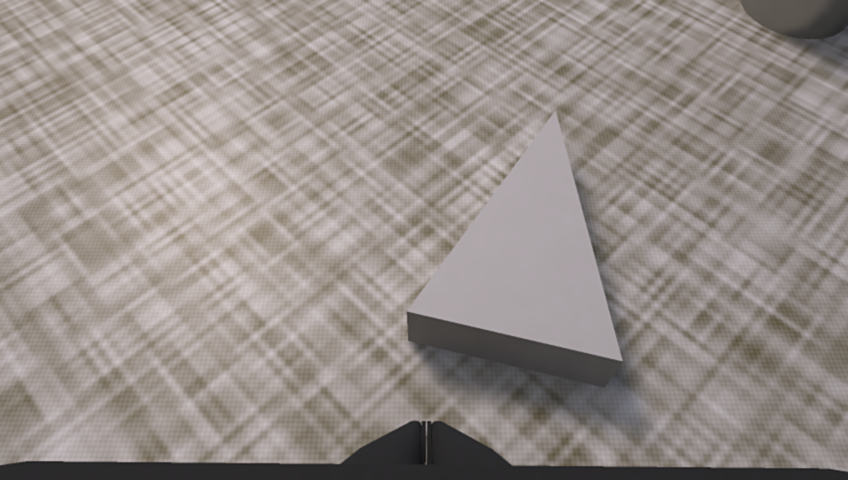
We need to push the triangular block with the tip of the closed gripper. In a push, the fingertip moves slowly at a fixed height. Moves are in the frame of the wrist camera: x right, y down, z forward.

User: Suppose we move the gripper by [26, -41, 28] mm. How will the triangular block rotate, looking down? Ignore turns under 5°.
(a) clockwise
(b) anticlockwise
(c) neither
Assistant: c

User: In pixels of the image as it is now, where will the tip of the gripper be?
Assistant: [515, 279]

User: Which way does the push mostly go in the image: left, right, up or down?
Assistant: up

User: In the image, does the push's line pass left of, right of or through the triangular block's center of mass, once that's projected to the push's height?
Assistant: Through it
